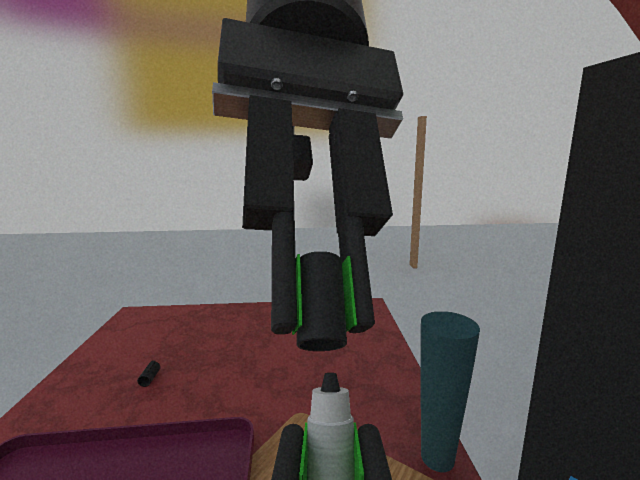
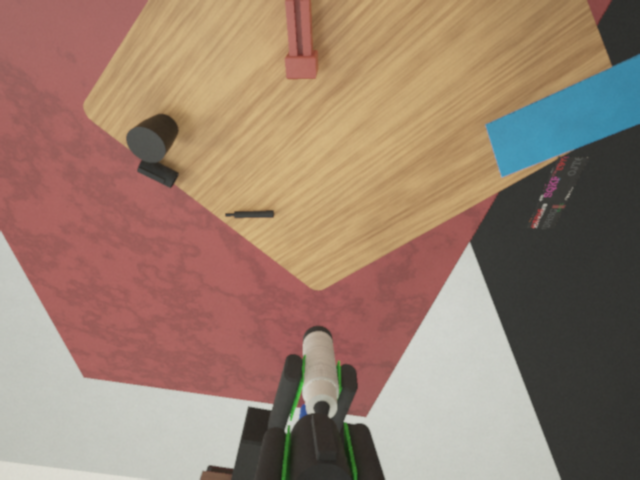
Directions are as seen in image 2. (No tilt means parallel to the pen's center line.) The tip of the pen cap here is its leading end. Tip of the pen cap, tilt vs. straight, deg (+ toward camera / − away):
-19.4°
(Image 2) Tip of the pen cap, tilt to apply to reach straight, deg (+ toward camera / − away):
19.4°
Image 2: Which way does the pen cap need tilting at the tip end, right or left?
Right
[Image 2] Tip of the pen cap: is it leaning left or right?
Left.
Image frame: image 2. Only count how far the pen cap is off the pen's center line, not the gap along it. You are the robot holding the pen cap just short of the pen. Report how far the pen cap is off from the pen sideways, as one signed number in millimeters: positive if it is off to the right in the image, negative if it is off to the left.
-3 mm
